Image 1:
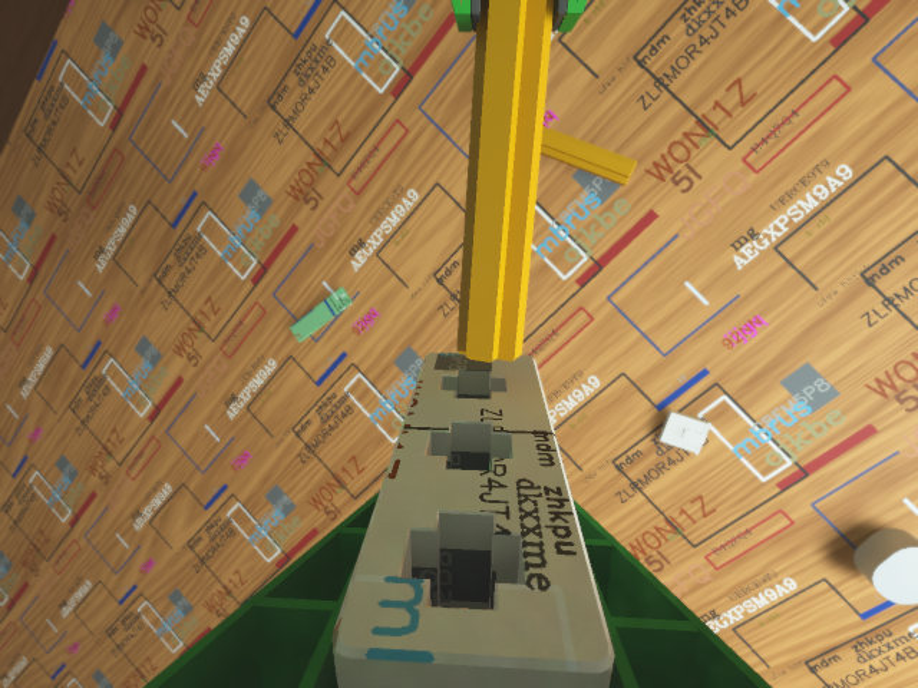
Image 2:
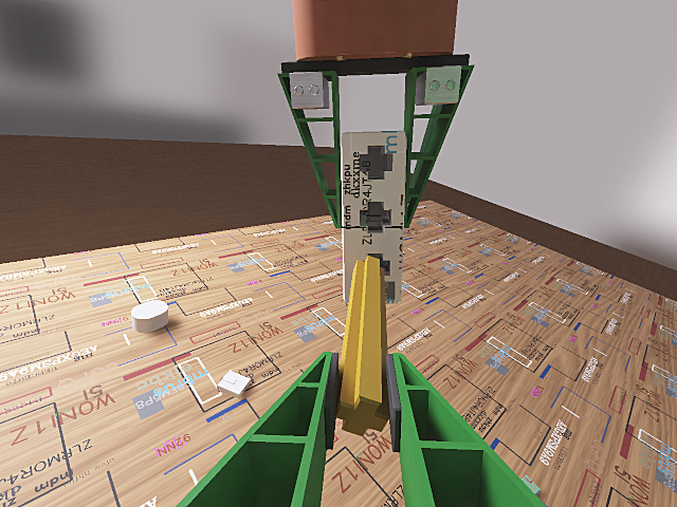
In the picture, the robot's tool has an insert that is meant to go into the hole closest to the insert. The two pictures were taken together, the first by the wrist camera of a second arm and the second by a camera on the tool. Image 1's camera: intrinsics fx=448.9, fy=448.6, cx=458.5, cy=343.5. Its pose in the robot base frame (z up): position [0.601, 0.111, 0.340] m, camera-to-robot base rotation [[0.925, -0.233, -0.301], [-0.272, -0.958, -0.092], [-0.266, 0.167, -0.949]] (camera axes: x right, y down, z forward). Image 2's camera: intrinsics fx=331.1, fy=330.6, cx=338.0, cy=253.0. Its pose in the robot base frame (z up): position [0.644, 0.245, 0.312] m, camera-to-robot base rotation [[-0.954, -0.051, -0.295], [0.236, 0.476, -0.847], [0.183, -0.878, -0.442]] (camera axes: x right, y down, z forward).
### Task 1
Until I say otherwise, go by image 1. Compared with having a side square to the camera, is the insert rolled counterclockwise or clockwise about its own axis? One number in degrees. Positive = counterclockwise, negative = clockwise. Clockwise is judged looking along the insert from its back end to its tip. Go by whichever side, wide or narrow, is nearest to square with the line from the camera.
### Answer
-18
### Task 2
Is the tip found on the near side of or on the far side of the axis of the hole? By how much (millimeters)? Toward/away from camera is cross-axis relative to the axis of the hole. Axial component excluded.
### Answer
Near side, 3 mm
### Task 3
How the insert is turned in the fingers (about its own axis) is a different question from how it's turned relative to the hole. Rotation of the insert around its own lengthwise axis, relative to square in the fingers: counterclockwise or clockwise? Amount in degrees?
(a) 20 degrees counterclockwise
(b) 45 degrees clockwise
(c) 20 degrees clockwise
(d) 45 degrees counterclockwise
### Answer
c
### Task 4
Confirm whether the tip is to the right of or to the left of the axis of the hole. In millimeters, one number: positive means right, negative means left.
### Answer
4
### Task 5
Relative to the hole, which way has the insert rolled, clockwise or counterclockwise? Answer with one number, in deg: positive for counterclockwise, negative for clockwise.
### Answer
-20
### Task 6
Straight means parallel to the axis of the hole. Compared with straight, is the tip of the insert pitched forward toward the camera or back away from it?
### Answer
The tip is pitched forward toward the camera.
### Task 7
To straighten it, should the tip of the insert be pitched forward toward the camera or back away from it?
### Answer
The tip should be pitched back away from the camera.
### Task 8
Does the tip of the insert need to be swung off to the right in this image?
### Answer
Yes.
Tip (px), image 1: [488, 355]
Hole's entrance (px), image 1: [473, 383]
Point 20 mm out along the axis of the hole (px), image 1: [475, 314]
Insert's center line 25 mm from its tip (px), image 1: [496, 259]
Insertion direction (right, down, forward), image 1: [-0.01, 0.94, 0.35]
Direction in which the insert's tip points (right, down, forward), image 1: [-0.06, 0.98, 0.21]
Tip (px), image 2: [368, 268]
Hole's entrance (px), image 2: [375, 268]
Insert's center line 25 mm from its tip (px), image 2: [367, 291]
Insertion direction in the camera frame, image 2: [0.07, -0.27, 0.96]
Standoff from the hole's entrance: 10 mm
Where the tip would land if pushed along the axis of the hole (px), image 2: [368, 263]
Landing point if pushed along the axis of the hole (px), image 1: [487, 388]
